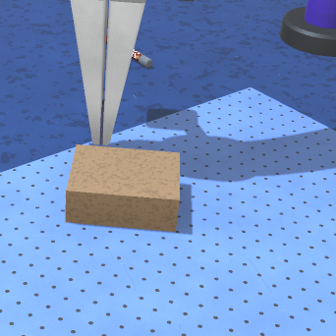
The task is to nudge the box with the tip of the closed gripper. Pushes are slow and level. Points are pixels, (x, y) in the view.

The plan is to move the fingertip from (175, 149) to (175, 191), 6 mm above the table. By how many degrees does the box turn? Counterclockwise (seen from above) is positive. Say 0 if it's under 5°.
-23
